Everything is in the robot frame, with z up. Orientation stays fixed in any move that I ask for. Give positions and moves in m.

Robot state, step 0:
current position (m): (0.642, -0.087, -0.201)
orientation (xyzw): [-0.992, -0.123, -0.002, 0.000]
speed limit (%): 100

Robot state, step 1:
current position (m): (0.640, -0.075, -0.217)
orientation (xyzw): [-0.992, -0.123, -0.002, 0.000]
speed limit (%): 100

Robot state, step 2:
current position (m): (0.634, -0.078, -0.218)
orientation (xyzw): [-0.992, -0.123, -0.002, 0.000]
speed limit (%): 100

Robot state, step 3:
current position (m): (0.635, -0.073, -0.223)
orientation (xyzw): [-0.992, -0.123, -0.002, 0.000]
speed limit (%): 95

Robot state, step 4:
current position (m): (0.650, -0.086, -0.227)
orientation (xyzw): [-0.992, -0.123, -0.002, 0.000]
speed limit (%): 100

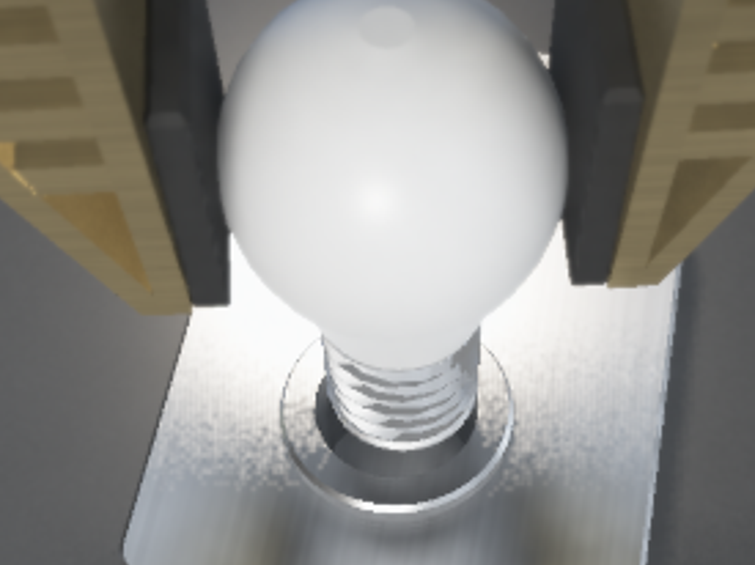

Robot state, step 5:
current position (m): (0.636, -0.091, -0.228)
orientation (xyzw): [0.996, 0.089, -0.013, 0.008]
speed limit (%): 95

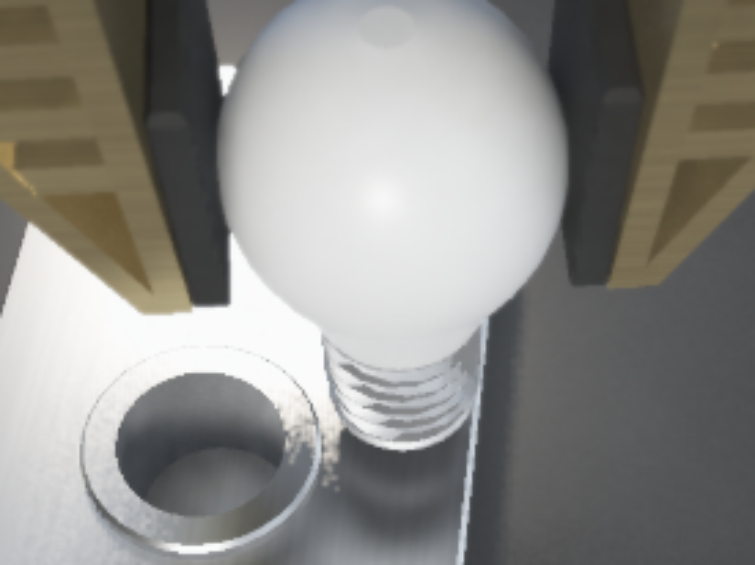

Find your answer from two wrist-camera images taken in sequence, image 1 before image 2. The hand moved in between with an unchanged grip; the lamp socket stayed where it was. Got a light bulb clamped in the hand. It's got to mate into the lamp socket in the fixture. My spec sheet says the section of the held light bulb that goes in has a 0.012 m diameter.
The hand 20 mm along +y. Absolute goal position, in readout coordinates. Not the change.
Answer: (0.636, -0.071, -0.228)

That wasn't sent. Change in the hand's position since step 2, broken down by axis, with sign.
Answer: (0.002, -0.013, -0.010)
